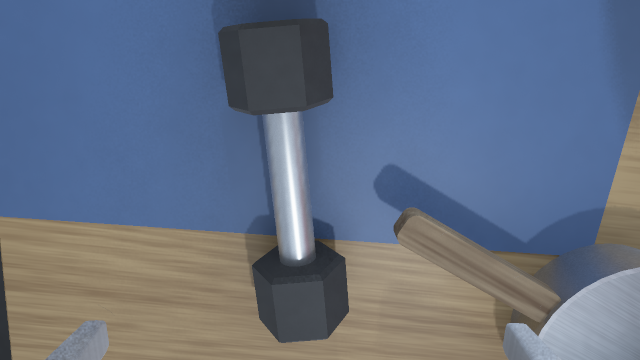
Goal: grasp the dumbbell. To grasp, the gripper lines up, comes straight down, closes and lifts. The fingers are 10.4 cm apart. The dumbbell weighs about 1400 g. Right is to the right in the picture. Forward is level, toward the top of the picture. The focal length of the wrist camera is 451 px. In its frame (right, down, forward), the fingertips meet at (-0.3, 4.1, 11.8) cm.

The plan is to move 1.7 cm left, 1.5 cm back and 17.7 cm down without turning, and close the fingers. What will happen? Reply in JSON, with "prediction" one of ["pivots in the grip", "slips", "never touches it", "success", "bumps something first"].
{"prediction": "success"}

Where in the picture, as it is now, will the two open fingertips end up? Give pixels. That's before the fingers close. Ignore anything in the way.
(202, 180) and (363, 182)
